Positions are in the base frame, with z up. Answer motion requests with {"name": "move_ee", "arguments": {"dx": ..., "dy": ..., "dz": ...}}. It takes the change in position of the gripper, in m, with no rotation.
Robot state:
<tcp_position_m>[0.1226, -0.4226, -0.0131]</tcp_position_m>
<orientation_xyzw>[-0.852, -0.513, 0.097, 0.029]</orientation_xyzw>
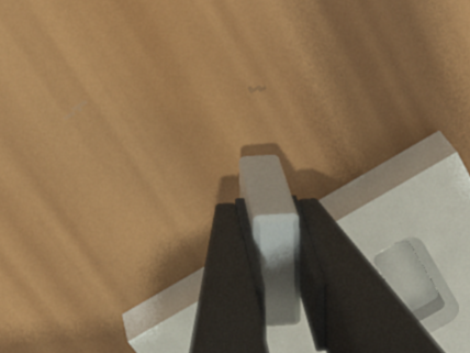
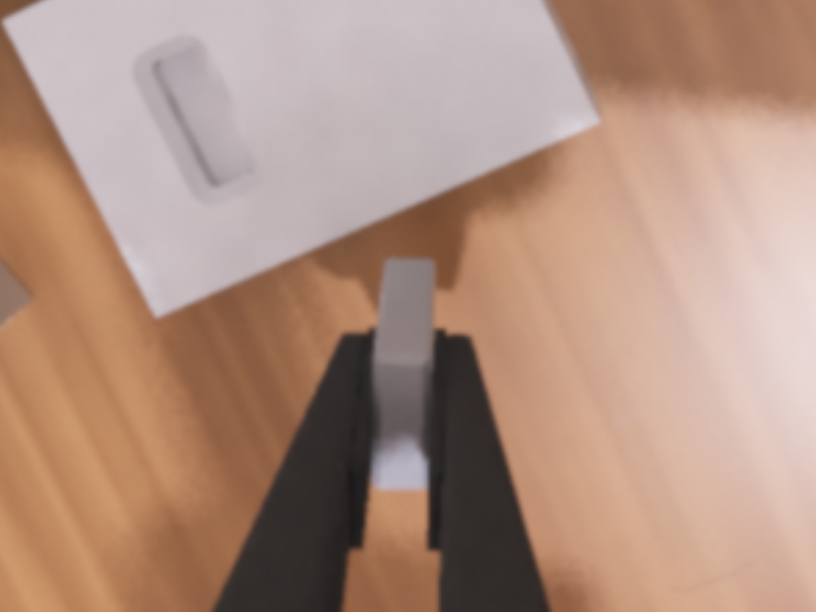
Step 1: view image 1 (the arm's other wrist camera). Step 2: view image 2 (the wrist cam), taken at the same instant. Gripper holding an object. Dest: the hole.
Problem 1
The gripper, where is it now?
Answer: [0.1226, -0.4226, -0.0131]
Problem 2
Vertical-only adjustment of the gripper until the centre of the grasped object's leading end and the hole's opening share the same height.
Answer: {"name": "move_ee", "arguments": {"dx": 0.0000, "dy": 0.0000, "dz": -0.0025}}
